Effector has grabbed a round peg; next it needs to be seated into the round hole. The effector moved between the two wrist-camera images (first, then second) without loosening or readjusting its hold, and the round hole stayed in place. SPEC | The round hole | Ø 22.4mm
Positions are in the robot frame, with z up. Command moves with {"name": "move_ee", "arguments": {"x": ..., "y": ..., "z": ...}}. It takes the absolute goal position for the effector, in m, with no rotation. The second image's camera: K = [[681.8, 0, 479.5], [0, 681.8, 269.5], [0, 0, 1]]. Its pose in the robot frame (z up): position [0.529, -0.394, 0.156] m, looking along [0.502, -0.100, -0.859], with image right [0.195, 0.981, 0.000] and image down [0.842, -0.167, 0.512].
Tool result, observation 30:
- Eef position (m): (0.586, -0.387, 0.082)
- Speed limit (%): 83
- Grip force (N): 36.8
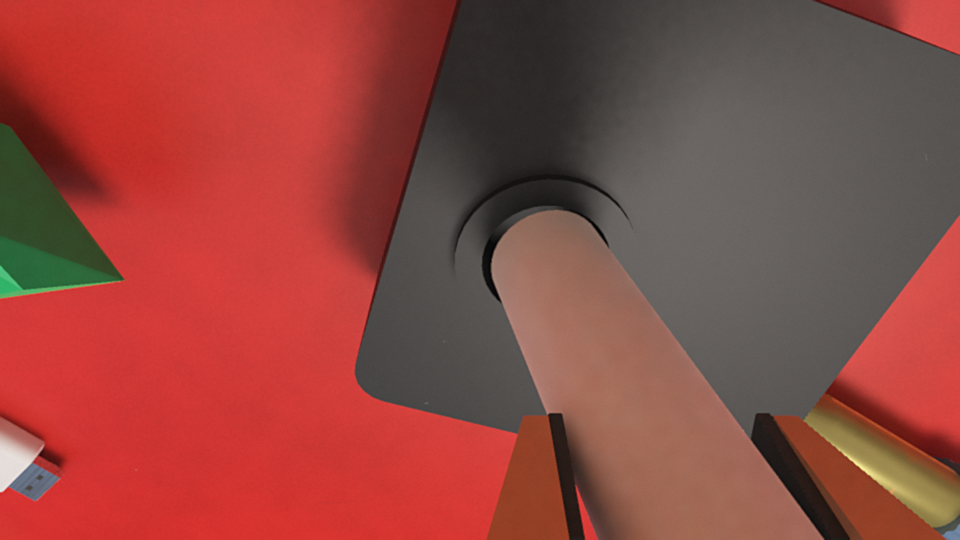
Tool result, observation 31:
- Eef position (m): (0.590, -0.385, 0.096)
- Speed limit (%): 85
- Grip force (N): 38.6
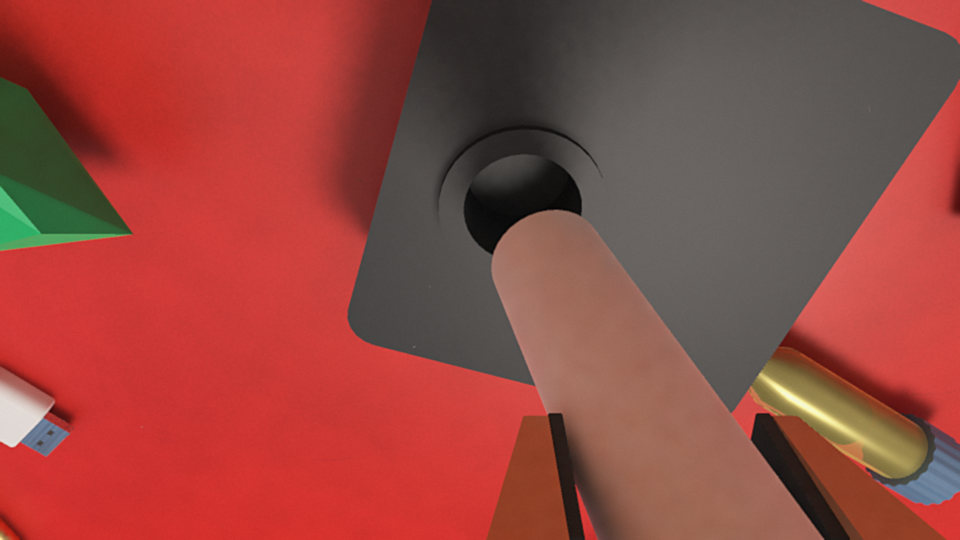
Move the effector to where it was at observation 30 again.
{"name": "move_ee", "arguments": {"x": 0.586, "y": -0.387, "z": 0.082}}

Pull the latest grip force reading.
38.6 N
